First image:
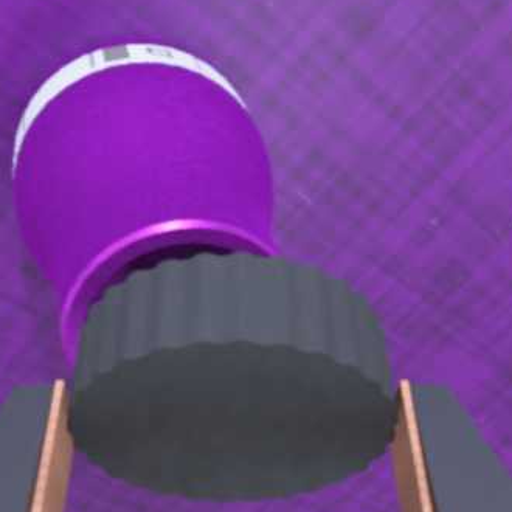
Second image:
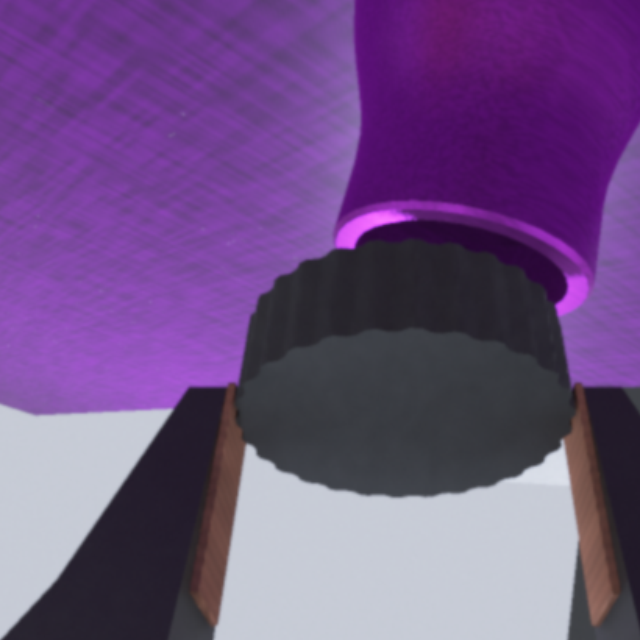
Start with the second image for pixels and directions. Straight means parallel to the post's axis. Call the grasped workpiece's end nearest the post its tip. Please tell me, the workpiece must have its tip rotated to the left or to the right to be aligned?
To the right.
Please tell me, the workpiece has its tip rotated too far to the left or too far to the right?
Too far to the left.
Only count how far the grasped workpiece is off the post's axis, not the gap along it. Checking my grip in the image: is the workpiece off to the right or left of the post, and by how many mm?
Left, 6.0 mm
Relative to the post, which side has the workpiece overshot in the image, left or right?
Left
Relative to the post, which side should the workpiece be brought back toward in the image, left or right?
Right
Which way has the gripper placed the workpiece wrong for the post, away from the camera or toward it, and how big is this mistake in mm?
Away from the camera, 3.7 mm.
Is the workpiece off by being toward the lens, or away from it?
Away from the lens, 3.7 mm.
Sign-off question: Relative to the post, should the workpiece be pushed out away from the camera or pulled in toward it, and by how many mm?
In toward the camera, 3.7 mm
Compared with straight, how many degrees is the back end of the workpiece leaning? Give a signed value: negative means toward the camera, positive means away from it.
-18°
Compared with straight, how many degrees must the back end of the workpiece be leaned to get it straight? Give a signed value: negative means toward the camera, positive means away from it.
+18°
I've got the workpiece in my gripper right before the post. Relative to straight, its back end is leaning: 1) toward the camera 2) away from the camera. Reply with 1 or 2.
1
